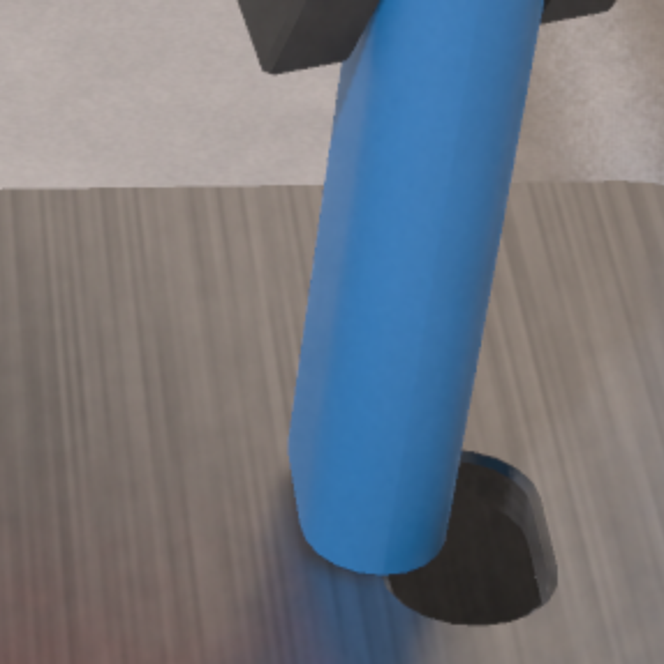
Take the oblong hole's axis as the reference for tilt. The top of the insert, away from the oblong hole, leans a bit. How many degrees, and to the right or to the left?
4° to the right
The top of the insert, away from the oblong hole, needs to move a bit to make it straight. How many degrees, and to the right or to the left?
4° to the left
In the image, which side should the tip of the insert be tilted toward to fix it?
Right
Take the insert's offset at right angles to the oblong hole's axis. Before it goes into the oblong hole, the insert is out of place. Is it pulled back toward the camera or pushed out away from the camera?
Pushed out
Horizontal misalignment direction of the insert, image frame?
left
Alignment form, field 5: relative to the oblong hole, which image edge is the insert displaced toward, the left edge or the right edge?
Left edge
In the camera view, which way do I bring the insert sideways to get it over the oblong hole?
To the right
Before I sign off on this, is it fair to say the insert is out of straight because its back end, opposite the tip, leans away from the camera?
No
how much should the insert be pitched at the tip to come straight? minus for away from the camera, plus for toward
+4°
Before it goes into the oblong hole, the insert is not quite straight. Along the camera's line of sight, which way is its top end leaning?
Toward the camera
